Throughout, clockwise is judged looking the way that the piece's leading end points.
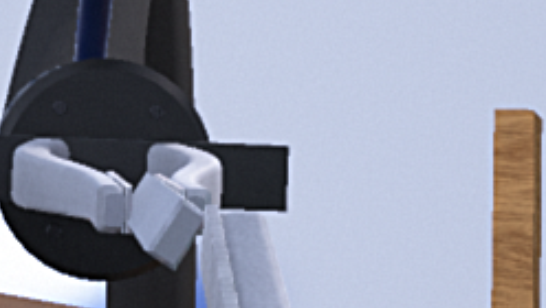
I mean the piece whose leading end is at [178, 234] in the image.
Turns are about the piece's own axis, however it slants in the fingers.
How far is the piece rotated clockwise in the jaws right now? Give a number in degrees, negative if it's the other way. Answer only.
-31.5
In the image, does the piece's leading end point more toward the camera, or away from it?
toward
